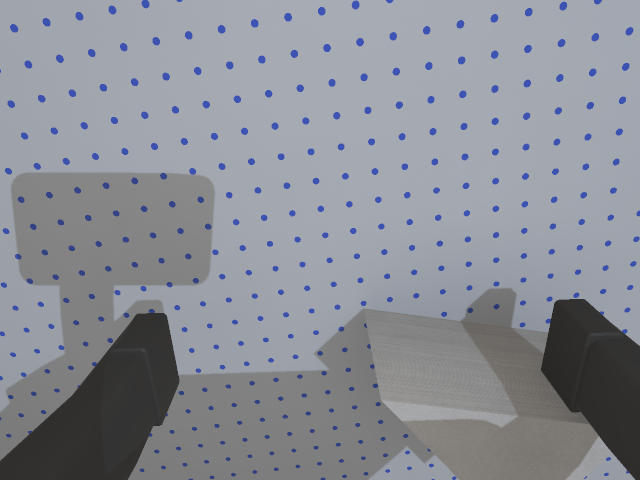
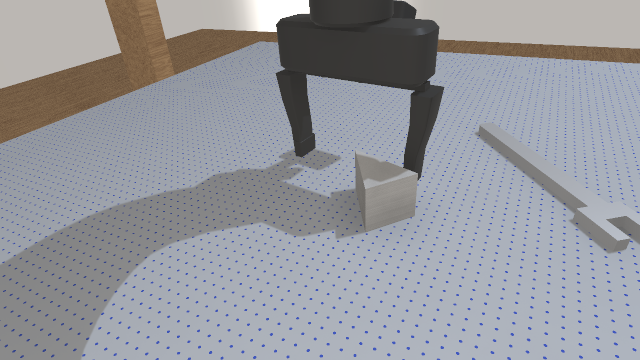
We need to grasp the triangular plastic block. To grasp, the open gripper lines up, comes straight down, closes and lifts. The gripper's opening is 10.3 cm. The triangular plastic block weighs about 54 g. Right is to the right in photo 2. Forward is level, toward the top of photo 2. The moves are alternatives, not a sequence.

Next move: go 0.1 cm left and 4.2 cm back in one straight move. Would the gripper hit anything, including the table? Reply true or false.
true

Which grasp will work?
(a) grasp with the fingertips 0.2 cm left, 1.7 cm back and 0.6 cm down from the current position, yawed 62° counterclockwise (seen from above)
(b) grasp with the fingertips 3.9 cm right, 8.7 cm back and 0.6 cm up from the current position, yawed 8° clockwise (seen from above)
(a)

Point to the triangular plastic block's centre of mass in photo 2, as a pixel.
(378, 190)

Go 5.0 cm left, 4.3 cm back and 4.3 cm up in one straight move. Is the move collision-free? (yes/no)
no

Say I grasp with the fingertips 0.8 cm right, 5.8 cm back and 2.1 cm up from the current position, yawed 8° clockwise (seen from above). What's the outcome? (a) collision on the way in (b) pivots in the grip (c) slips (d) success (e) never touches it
e

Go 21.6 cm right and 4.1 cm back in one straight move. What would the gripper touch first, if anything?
Nothing

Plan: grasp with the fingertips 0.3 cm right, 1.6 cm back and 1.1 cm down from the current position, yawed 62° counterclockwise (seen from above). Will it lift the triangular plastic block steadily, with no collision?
Yes

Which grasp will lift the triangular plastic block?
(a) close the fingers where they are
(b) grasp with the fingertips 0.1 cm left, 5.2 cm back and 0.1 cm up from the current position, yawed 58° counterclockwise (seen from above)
(b)

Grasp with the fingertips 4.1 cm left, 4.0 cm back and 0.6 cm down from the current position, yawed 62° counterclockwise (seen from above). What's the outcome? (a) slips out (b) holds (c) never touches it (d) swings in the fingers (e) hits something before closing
e

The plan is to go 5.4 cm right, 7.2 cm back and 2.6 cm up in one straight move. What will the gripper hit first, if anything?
The triangular plastic block
